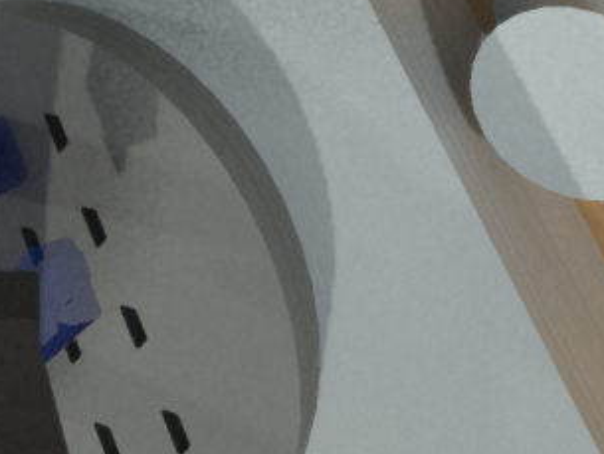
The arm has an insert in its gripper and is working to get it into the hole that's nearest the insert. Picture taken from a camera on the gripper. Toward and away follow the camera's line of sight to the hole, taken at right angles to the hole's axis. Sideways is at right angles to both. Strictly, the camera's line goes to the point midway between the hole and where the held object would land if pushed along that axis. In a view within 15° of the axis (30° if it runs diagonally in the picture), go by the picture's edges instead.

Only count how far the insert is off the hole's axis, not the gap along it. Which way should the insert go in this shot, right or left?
It should go left.
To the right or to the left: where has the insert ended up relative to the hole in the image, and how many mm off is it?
To the right, 2.2 mm
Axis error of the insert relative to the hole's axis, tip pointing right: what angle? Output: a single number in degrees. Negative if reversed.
0
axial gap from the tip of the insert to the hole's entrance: 7.7 mm
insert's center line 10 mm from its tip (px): (41, 304)
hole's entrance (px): (94, 225)
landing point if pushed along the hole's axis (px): (108, 236)
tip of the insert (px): (81, 263)
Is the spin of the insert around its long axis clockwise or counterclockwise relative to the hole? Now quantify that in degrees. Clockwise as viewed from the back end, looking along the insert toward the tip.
0°
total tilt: 0°
